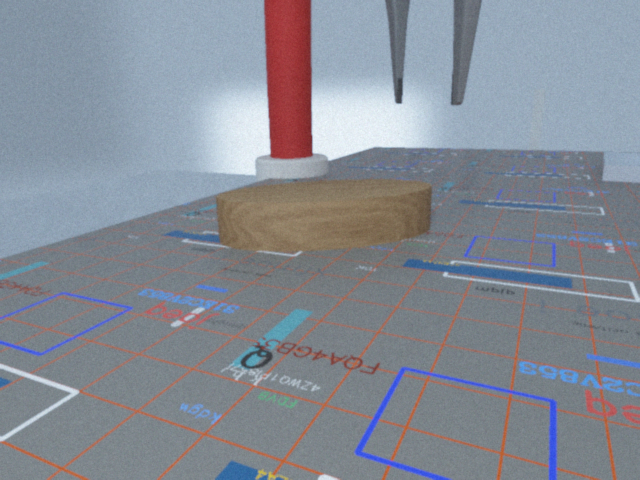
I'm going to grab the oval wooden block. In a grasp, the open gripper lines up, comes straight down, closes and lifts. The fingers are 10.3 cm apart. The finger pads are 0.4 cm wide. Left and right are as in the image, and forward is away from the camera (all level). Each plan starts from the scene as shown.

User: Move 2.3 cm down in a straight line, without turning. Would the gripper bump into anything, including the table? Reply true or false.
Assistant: false

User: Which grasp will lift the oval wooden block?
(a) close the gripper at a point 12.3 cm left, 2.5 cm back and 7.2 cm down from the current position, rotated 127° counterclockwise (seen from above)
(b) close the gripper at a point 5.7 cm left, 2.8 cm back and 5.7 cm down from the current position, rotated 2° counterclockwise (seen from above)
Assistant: (b)

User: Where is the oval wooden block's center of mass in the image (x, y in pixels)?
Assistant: (327, 211)

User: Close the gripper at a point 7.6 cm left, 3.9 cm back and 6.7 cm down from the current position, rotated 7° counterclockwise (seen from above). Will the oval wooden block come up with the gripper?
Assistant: Yes.

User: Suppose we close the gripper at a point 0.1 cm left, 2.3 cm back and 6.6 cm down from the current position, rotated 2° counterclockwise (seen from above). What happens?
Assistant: It slips out as the fingers close.

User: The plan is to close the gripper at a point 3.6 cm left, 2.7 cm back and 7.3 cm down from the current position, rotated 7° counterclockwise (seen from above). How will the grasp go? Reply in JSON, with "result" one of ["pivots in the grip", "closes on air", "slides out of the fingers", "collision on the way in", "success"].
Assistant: {"result": "success"}

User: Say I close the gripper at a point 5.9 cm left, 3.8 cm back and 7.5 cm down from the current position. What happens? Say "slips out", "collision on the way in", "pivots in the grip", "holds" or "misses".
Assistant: holds

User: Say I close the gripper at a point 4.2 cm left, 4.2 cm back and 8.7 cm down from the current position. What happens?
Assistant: A finger hits the table on the way in.

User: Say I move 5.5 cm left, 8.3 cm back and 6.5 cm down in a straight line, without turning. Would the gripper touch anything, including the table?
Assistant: Yes

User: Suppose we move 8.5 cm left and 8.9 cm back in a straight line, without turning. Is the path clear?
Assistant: Yes

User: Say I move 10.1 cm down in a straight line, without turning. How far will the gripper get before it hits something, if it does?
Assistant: About 8.2 cm

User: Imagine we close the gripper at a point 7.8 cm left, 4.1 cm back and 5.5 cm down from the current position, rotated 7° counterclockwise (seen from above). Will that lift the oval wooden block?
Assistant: Yes.

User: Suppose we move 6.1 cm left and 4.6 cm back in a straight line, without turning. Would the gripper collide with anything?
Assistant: No
